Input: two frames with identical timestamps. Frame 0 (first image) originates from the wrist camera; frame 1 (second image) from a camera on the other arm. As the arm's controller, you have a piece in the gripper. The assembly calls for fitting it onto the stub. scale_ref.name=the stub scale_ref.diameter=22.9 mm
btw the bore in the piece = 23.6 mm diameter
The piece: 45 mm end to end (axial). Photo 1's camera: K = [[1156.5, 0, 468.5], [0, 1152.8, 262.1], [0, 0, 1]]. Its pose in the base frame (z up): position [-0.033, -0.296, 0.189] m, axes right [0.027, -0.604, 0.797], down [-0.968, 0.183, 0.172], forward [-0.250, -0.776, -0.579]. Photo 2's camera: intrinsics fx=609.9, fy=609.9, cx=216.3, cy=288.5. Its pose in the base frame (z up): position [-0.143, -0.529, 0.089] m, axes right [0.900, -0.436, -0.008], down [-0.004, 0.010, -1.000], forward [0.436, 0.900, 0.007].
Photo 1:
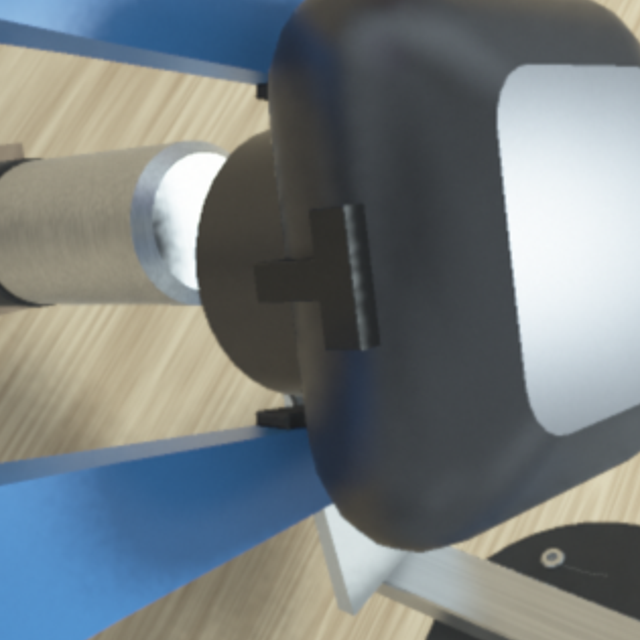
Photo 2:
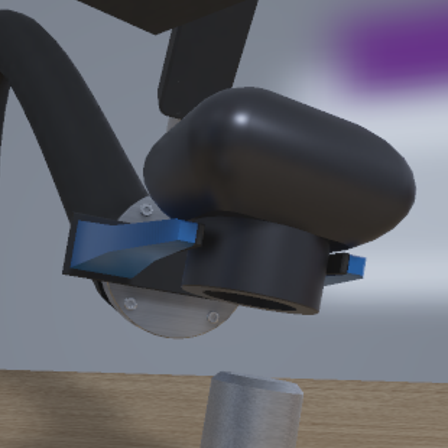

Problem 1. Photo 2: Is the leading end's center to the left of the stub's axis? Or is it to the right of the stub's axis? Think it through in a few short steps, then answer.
Leading end at [249, 301], stub at [258, 377]
Gap along the axis ≈ 18.1 mm
Pushed straight on, it lands at [237, 374]
Its miss has a component of 21.6 px to the left
Scale that way ≈ 4.1 px/mm
Offset = 21.6 / 4.1 = 5.3 mm
Answer: Left
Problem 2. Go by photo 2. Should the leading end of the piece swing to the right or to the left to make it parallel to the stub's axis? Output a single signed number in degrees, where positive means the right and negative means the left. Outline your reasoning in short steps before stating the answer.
Leading end at [249, 301]
30 mm back along its center line: [271, 184]
If it were straight, that would be at [268, 183]
The difference has a component of 2.8 px to the right
At about 3.99 px/mm, that's 2.8 / 3.99 = 0.7 mm
Its back end leans asin(0.7 / 30) = 1° that way, so its leading end points to the left
Answer: 1
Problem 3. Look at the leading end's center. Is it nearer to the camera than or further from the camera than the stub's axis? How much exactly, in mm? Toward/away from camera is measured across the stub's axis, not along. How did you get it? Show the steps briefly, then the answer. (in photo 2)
Photo 2: leading end at [249, 301], stub at [258, 377]
Photo 1: leading end at [302, 260], stub at [209, 222]
Let g be the gap along the axis, d the offset away from photo 2's camera, and s the offset to the right in photo 2
s ≈ -5.3 mm
In photo 2 it looks 18.0 mm out along the axis: 1.0 g + 0.04 d = 18.0
In photo 1 it looks 11.1 mm out along the axis: 0.63 g - 0.71 d + 0.31 s = 11.1
Solving: g = 18.1 mm, d = -1.9 mm
Answer: 1.9 mm nearer
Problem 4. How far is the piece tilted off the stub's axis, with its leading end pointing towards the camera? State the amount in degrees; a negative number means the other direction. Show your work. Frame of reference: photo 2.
If it were straight, the piece would be seen about 95° from end-on
It's seen about 96° from end-on
Its back end leans 96 - 95 = 1° further from the camera, so its leading end points nearer to the camera
Answer: 1
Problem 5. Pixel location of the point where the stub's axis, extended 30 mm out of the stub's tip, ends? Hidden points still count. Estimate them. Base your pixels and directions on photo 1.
[370, 212]
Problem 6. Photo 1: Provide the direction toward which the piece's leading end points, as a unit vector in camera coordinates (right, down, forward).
[-0.78, 0.05, 0.62]
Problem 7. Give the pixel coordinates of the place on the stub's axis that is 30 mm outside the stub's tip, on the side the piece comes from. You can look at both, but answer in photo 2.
[277, 258]
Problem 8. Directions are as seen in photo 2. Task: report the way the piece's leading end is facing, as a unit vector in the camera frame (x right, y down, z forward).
[-0.19, 0.98, -0.11]
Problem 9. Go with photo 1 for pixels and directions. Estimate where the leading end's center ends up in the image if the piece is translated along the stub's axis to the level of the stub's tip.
[210, 262]
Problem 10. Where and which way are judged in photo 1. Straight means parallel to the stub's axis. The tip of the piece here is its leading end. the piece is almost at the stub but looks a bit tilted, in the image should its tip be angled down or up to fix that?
its tip should be angled up.
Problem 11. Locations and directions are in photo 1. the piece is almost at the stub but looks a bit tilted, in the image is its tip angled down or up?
its tip is angled down.
